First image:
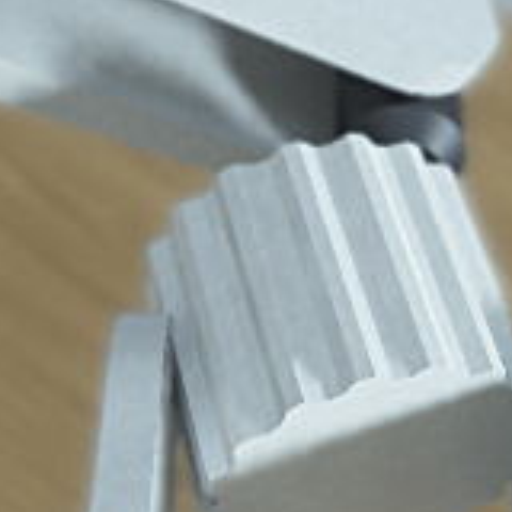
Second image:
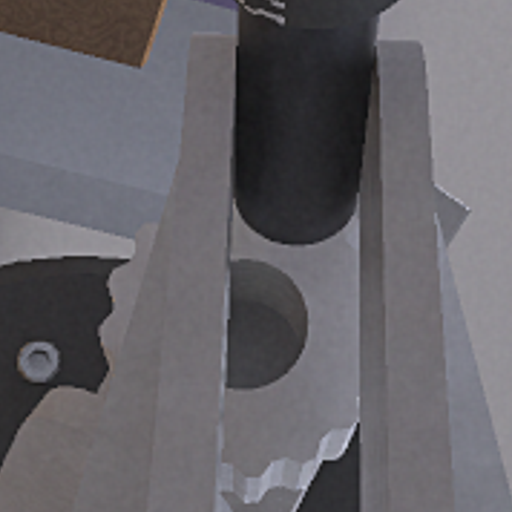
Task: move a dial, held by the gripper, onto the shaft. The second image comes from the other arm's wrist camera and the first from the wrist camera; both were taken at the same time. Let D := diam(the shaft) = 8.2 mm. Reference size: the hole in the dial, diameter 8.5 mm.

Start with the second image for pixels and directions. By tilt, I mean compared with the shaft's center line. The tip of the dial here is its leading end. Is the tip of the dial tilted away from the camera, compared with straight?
No
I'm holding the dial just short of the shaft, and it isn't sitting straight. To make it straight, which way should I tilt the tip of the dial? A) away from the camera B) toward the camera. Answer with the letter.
A
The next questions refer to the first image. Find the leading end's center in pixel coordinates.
(305, 246)
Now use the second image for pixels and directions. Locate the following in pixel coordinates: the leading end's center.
(244, 323)
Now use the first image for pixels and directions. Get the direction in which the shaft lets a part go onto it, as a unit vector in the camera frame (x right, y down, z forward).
[-0.02, -0.62, 0.78]
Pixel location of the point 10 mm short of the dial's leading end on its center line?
(351, 389)
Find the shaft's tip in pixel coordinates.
(401, 173)
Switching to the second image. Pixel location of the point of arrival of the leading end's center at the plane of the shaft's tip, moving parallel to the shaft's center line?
(246, 269)
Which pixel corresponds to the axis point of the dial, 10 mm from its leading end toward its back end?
(244, 351)
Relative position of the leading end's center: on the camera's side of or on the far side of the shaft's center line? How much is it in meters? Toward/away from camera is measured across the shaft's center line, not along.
0.005 m to the camera's side
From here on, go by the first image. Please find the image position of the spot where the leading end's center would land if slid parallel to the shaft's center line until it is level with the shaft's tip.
(307, 171)
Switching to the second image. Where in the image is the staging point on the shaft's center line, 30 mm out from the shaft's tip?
(279, 419)
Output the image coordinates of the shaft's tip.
(294, 204)
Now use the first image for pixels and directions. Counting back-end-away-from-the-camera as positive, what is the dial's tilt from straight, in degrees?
10 degrees
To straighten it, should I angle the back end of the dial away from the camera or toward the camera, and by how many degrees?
Toward the camera, 10 degrees
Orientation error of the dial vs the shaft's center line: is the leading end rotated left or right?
Left
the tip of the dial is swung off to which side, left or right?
left
